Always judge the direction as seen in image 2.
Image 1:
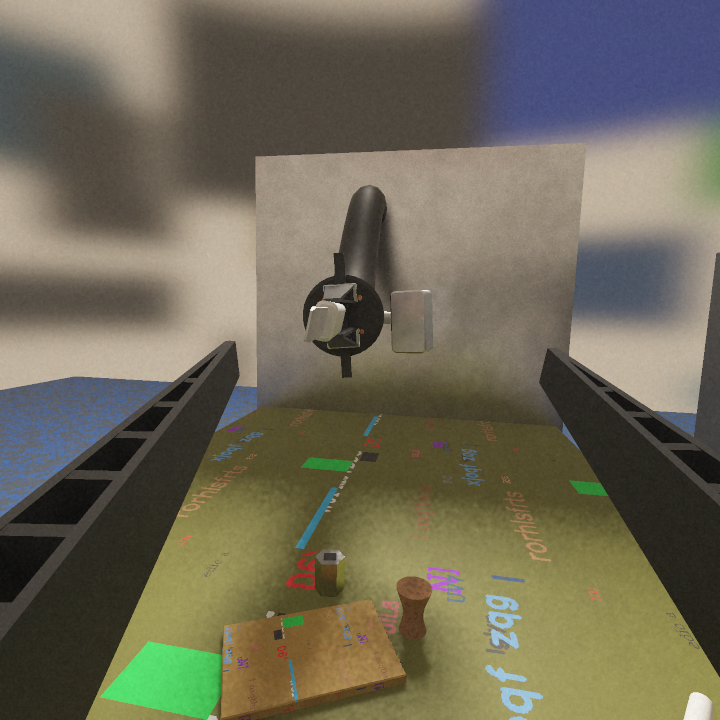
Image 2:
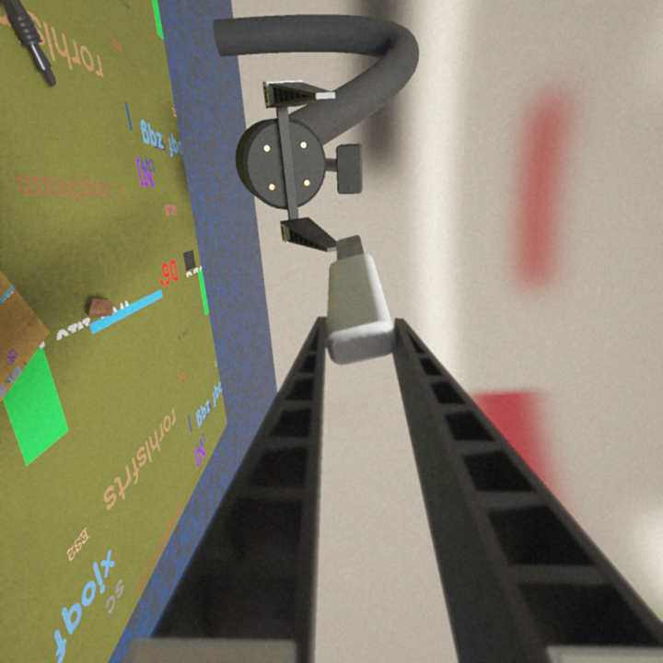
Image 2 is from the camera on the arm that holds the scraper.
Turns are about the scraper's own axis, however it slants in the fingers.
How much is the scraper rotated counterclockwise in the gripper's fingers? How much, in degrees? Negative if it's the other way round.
+16
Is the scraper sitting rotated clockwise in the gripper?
no
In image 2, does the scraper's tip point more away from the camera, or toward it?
away
